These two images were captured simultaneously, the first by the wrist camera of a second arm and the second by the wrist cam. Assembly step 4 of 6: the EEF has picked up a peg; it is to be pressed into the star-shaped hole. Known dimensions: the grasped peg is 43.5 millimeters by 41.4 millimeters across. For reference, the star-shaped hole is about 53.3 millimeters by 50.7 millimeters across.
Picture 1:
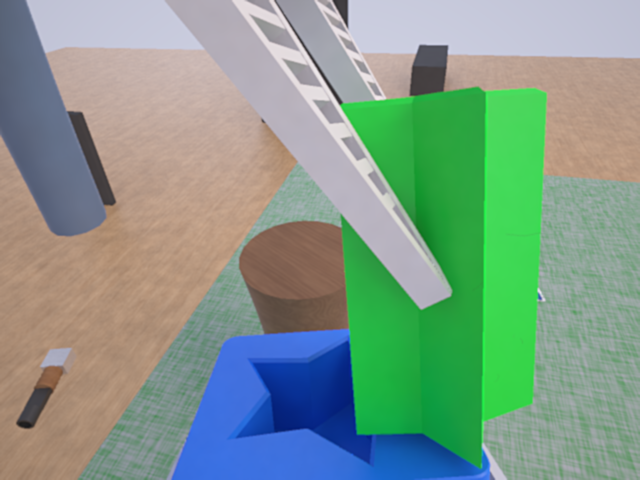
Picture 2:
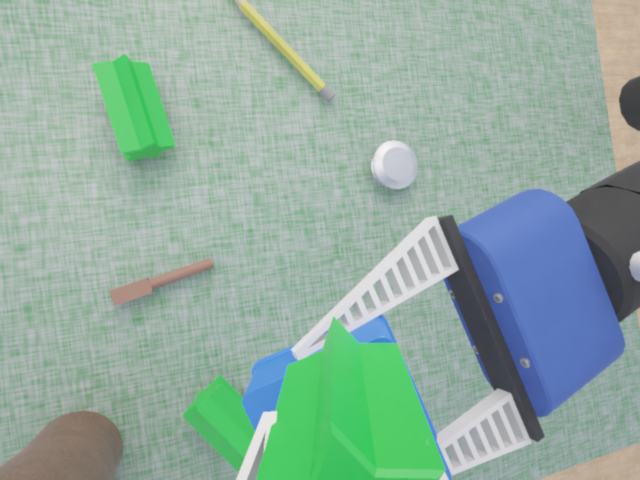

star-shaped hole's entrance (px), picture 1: (325, 387)
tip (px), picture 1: (435, 404)
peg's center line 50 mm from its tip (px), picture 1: (431, 210)
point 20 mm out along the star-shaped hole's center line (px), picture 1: (321, 322)
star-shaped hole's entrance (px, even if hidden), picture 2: (347, 440)
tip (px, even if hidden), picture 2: (345, 369)
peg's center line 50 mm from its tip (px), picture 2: (349, 450)
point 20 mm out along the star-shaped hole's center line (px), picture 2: (349, 472)
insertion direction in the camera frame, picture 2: [0.02, -0.09, 1.00]
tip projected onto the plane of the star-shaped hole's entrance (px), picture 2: (345, 368)
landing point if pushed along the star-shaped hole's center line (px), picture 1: (435, 408)
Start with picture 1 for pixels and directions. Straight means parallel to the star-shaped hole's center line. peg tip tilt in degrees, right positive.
2
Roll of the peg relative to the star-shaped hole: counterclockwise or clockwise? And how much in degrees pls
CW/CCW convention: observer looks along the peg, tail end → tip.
clockwise, 11°
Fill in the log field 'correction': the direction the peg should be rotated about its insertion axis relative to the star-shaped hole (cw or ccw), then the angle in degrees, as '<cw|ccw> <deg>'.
ccw 11
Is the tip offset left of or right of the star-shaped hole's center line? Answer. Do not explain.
right
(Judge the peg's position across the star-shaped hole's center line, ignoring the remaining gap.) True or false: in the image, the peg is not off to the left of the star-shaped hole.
True
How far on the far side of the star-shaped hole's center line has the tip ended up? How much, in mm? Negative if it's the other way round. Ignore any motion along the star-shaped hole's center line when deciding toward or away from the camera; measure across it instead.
-7.3
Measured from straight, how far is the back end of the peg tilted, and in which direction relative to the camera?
2°, away from the camera
